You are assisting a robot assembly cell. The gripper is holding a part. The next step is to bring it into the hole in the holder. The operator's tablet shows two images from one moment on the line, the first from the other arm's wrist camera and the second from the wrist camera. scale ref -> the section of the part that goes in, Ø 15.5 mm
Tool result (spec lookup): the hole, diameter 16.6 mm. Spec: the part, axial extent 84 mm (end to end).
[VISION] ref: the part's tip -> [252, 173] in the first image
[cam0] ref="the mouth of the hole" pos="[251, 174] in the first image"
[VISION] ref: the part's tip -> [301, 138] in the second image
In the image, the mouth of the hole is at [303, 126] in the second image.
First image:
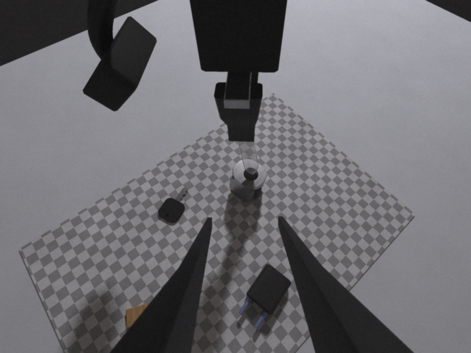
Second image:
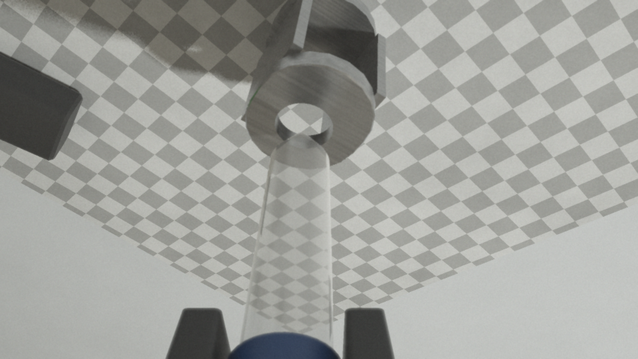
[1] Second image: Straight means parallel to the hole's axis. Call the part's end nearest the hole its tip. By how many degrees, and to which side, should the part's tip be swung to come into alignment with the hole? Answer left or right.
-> 2.6 degrees, right
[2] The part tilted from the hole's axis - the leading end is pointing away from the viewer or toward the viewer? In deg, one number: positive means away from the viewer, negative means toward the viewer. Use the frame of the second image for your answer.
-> 13.5
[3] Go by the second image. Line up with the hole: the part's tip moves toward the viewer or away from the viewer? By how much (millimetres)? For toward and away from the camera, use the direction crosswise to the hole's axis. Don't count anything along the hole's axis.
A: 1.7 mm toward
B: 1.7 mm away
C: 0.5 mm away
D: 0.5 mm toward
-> A
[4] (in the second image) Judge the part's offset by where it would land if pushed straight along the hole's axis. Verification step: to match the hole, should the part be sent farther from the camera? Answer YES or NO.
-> NO
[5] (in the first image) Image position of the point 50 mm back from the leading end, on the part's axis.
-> [246, 144]
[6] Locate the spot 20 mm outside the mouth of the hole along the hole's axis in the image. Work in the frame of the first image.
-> [253, 165]
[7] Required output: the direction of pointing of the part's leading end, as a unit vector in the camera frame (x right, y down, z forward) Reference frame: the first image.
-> [0.17, 0.53, 0.83]
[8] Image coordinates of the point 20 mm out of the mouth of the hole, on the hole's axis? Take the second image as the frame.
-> [295, 177]
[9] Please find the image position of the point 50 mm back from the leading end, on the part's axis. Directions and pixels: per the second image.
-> [292, 259]
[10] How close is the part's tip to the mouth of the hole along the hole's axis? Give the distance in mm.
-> 3.0 mm
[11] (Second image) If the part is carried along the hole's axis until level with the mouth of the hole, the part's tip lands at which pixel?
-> [302, 131]
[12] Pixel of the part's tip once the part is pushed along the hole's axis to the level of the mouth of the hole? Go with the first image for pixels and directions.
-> [252, 174]
